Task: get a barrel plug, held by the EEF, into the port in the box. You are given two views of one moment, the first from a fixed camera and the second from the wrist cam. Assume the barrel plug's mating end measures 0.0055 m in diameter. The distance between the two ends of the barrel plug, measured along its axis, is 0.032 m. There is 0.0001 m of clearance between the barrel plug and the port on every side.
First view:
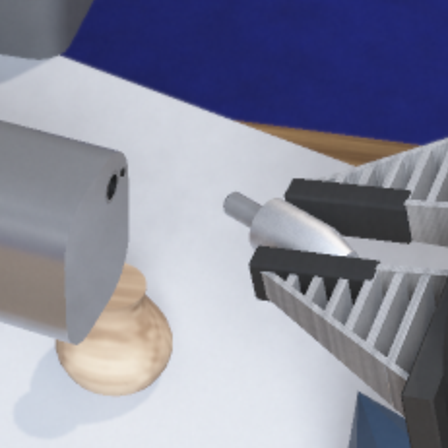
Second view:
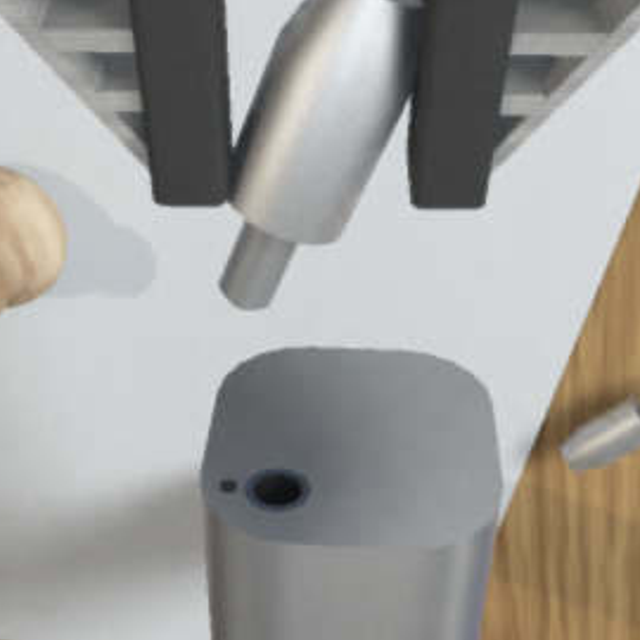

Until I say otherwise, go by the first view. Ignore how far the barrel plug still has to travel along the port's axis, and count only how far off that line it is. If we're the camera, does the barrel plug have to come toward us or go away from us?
toward us
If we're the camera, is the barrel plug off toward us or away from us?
away from us
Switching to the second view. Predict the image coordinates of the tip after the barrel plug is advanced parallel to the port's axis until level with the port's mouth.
(248, 499)
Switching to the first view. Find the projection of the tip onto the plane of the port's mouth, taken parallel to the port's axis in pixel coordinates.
(117, 171)
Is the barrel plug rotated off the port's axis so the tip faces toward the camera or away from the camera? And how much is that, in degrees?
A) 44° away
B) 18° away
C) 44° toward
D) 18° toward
B
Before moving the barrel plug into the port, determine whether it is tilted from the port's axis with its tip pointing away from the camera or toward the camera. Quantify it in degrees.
18° away
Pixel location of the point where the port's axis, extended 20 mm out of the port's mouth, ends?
(197, 209)
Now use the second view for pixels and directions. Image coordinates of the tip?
(242, 298)
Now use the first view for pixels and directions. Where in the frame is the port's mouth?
(111, 186)
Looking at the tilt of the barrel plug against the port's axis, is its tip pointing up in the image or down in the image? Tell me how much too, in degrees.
13° up
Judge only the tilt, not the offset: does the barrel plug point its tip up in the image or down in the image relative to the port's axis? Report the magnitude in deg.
13° up
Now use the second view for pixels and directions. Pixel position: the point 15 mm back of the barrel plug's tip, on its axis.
(299, 167)
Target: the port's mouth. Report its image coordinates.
(277, 490)
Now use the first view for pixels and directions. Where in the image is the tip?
(229, 201)
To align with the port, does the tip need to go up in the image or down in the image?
down
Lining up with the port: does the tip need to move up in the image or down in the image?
down
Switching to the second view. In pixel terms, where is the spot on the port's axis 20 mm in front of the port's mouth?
(276, 342)
